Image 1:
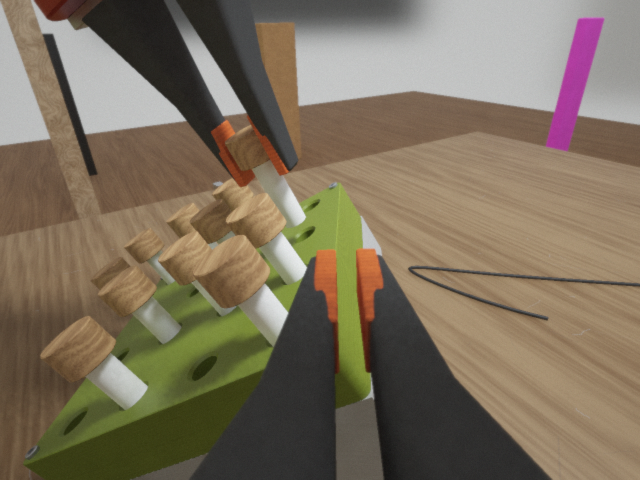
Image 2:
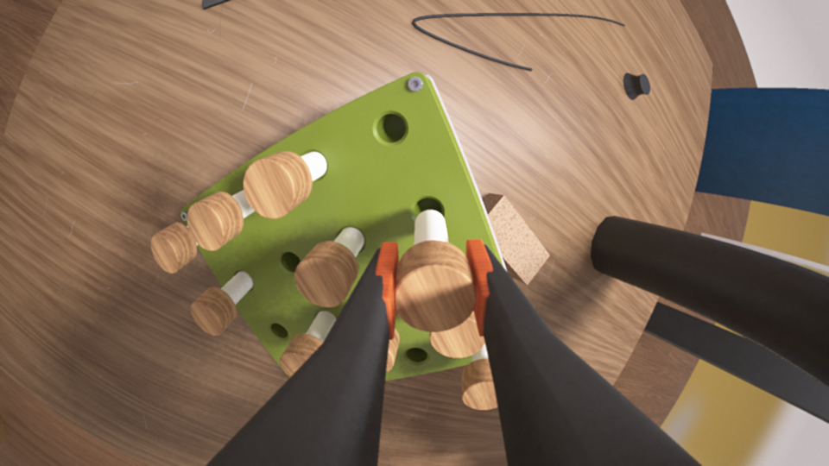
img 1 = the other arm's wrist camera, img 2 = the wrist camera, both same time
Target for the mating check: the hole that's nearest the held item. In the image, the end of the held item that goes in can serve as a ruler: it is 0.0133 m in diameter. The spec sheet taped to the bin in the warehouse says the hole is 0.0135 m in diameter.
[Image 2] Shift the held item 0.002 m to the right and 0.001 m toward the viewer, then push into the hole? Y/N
No. That move goes the wrong way. Swing the held item's rear end 6.2° to the left, pivoting on its tip. Shift the held item 0.002 m to the left and 0.001 m toward the viewer. Then push it straight in.
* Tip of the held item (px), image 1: [295, 221]
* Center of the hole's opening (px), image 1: [304, 234]
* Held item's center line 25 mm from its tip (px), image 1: [275, 185]
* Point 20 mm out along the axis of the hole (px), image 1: [285, 208]
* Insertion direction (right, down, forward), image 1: [0.51, 0.77, 0.39]
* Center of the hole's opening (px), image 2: [427, 212]
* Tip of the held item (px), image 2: [429, 224]
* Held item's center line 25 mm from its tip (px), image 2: [431, 249]
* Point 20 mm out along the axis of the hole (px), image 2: [423, 228]
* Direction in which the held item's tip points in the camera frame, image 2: [0.02, -0.40, 0.91]
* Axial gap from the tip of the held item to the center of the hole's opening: 0.011 m
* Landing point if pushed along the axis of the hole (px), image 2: [431, 215]
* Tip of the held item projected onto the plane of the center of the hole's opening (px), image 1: [305, 235]
